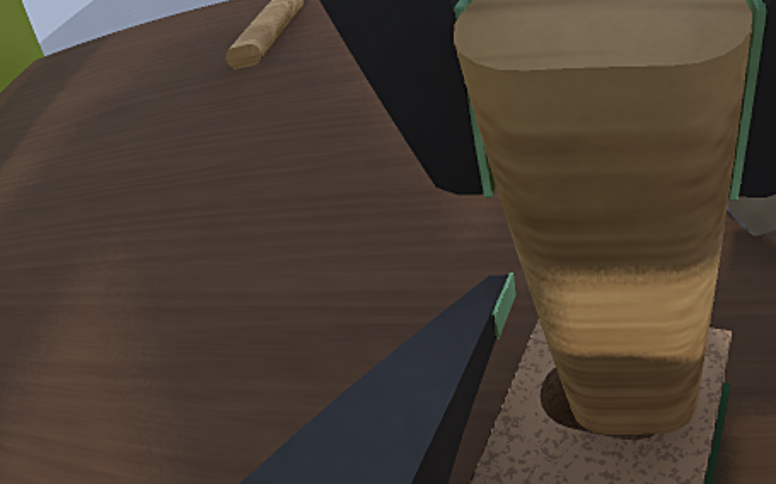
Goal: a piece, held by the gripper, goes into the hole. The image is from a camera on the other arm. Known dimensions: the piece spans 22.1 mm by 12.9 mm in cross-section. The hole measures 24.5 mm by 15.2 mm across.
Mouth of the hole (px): (607, 397)
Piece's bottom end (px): (633, 399)
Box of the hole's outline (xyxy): [540, 357, 675, 440]
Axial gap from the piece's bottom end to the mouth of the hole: 1.6 mm
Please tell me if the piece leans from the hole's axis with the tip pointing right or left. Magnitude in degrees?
2° right
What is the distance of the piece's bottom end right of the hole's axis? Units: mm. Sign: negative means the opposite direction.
4.6
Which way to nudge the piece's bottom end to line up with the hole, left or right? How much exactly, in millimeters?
4.6 mm left
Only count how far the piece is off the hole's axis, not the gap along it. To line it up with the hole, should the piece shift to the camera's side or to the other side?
the other side
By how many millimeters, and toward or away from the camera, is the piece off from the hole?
1.7 mm toward the camera.
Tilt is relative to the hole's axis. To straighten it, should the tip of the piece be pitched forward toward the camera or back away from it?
The tip should be pitched forward toward the camera.
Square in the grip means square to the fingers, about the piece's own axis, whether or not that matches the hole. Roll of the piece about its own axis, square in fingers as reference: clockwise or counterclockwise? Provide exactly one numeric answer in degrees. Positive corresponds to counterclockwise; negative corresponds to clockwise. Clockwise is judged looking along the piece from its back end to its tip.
0
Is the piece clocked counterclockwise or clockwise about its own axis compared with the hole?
Counterclockwise
